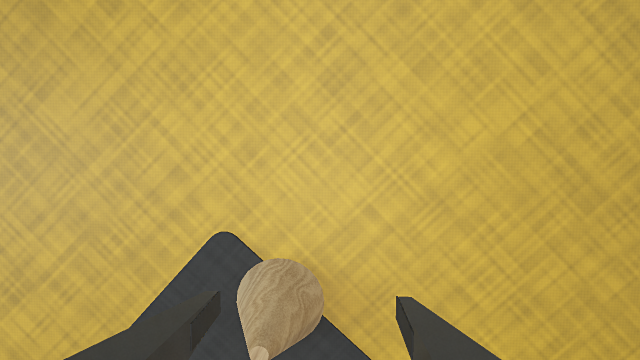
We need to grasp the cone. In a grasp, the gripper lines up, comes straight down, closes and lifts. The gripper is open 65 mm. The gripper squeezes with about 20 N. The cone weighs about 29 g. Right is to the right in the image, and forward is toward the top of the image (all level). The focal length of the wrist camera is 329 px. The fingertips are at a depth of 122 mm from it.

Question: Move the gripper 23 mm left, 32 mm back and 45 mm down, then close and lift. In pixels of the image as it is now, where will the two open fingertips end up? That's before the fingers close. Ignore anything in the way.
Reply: (208, 323) and (333, 327)

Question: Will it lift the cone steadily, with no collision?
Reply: Yes.

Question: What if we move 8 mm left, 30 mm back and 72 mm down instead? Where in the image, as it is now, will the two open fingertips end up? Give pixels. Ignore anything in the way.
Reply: (251, 297) and (359, 301)

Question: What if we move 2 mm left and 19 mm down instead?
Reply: (232, 282) and (383, 286)

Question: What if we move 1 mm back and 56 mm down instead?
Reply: (256, 258) and (376, 261)

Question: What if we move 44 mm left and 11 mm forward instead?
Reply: (105, 271) and (275, 275)
